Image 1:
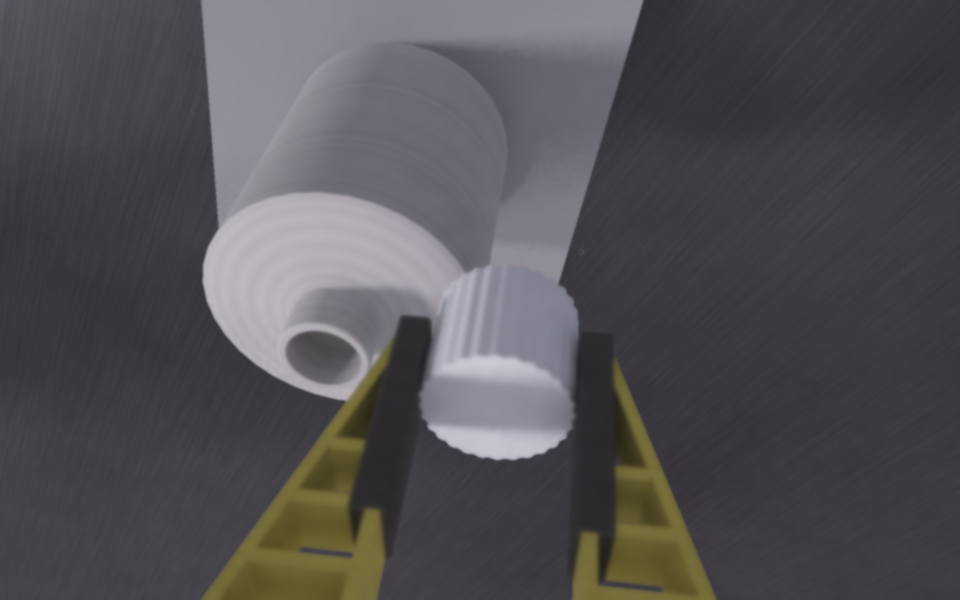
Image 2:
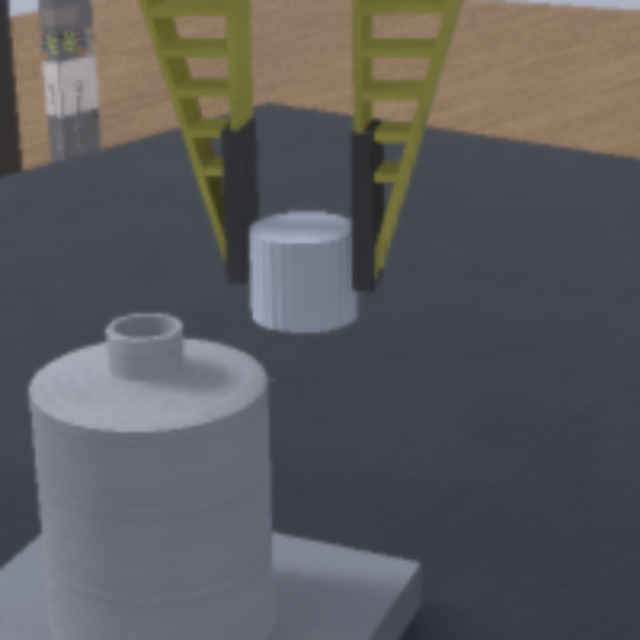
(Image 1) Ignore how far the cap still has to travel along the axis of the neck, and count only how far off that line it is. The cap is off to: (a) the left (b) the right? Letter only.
b
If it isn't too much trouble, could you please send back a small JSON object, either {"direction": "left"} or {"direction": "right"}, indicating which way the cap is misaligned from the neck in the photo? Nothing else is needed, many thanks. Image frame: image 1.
{"direction": "right"}
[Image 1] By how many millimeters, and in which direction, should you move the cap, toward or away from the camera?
20.9 mm away from the camera
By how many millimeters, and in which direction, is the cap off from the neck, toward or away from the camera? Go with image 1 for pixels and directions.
20.9 mm toward the camera
